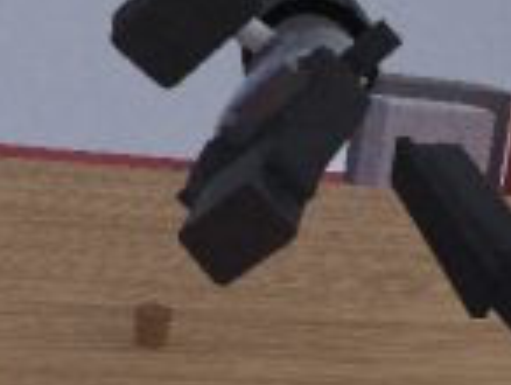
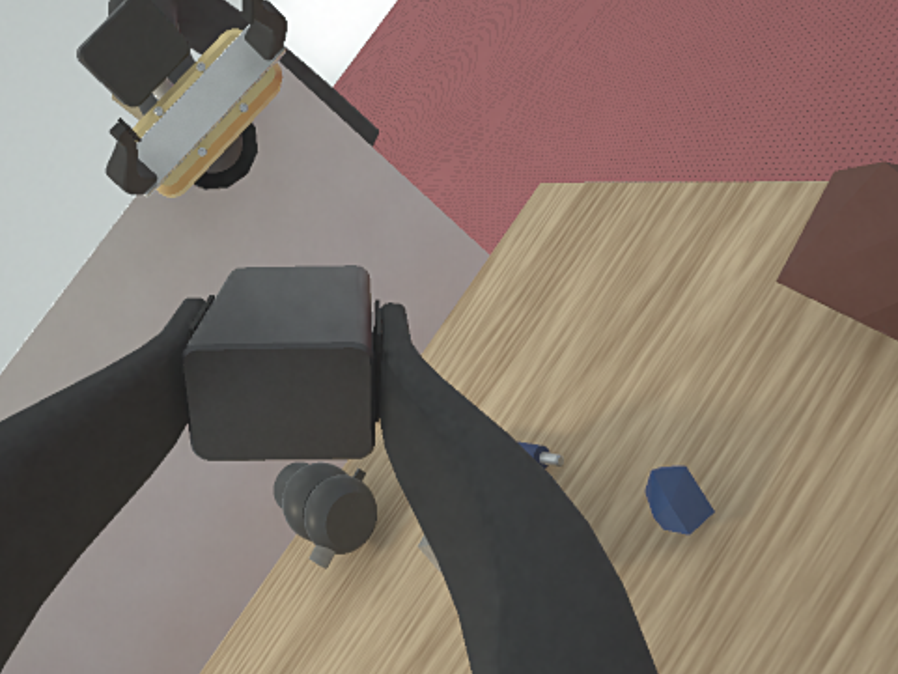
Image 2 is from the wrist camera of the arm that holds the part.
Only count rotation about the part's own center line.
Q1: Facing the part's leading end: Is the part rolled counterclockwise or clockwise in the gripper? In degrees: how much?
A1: clockwise, 3°
